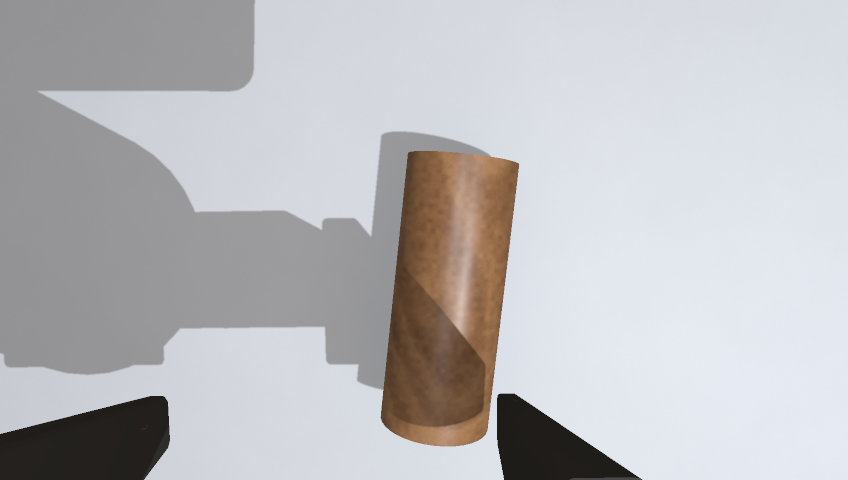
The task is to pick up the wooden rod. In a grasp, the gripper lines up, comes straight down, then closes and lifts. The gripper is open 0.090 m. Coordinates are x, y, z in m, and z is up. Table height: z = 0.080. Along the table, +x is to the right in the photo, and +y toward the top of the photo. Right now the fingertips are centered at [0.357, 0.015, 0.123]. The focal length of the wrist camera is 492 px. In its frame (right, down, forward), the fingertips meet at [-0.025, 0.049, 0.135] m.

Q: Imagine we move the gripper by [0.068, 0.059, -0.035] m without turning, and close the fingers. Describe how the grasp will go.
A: A finger hits the wooden rod on the way in.

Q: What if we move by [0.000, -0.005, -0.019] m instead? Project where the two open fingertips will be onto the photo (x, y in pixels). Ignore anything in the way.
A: [201, 410] and [489, 408]

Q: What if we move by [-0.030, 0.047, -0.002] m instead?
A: [59, 249] and [386, 244]

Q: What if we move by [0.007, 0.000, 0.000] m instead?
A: [194, 421] and [523, 419]

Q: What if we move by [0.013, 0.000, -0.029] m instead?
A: [254, 383] and [525, 381]
